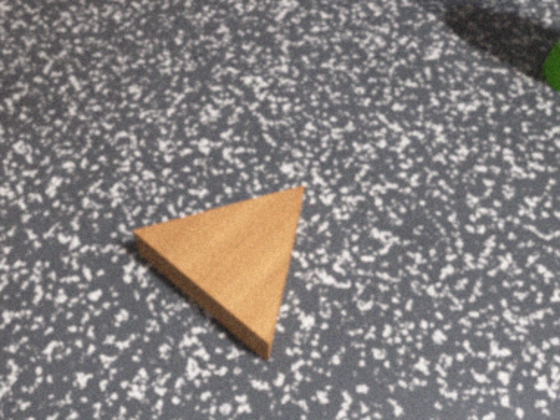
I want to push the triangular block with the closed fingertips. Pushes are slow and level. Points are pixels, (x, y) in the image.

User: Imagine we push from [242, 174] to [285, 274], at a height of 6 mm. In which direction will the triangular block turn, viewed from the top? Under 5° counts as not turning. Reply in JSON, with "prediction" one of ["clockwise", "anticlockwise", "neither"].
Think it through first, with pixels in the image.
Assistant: In the image, it goes mostly down.
The center of mass is at [235, 260].
The push's line passes right of the center of mass.
Pushing down, right of the center of mass, turns it clockwise.
Answer: {"prediction": "clockwise"}
